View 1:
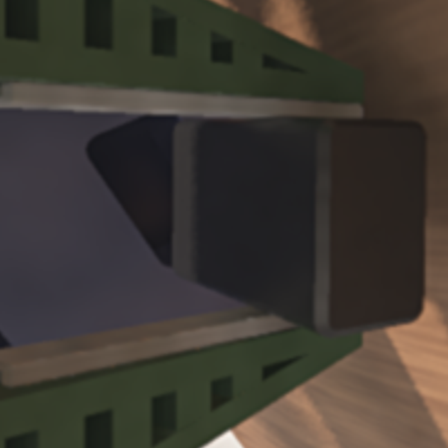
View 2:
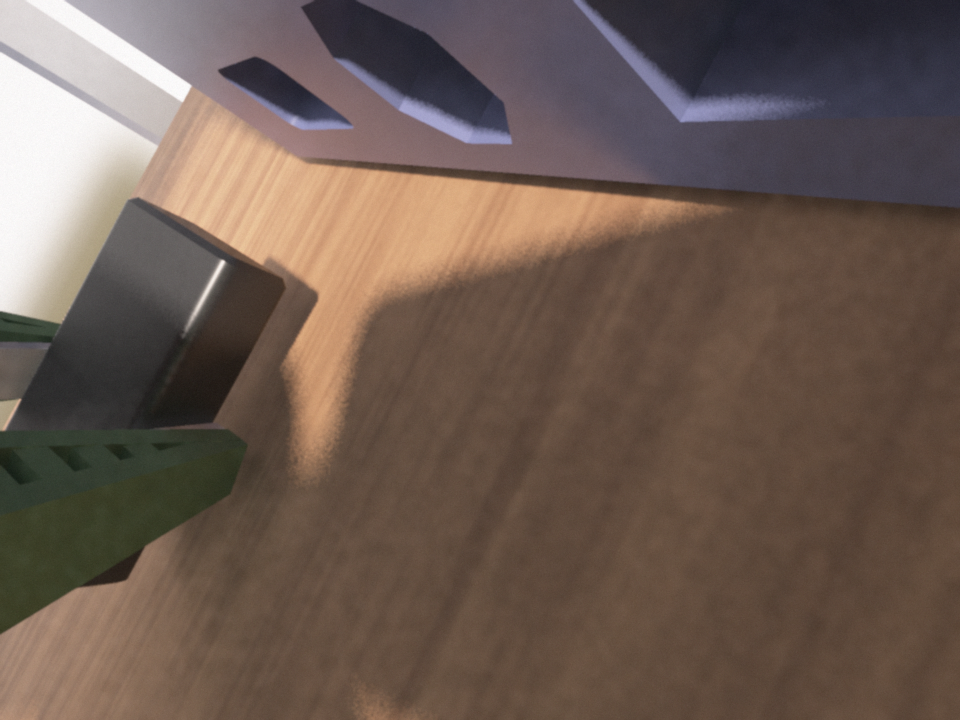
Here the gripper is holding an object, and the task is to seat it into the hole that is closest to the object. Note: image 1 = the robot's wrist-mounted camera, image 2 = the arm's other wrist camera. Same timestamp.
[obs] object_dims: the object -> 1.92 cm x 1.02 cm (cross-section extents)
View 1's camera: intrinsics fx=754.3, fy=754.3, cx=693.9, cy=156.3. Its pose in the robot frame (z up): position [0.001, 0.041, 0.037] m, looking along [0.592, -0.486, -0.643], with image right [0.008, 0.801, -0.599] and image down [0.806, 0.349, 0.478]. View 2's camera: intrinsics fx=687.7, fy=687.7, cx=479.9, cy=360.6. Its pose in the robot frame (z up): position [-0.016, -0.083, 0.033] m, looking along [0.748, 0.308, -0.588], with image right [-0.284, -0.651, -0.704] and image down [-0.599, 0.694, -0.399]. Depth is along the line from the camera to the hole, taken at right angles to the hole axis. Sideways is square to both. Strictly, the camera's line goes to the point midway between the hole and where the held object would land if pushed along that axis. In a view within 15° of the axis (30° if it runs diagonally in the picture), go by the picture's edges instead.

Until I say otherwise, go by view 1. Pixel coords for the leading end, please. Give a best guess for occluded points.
(219, 197)
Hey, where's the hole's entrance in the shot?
(170, 189)
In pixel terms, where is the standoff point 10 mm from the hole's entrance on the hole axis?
(190, 190)
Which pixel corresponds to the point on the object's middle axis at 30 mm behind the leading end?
(328, 216)
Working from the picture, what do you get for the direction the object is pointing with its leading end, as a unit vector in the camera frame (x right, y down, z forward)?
[-0.76, -0.03, 0.65]
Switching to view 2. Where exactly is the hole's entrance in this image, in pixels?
(282, 97)
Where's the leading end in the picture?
(210, 237)
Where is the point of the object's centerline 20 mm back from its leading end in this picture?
(127, 391)
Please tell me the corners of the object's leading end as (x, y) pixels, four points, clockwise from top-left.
(134, 195), (193, 222), (286, 280), (231, 256)
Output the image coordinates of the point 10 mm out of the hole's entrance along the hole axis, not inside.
(238, 176)
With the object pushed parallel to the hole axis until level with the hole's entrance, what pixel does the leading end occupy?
(285, 103)
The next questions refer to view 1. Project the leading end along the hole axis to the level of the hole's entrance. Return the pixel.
(182, 193)
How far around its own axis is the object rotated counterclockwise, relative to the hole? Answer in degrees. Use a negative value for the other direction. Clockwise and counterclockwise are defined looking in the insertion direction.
-29
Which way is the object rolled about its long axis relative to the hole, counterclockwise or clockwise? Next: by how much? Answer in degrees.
clockwise, 29 degrees
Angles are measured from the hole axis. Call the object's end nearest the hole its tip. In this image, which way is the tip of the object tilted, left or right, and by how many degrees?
Left, 3 degrees
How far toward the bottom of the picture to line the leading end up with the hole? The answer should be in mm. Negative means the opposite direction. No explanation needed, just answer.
-0.7
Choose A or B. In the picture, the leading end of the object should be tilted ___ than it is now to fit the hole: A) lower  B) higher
A
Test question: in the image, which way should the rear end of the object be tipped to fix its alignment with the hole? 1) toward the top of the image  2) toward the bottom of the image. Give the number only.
1
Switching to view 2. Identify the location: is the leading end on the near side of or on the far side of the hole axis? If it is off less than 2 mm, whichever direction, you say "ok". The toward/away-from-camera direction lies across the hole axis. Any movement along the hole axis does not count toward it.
ok
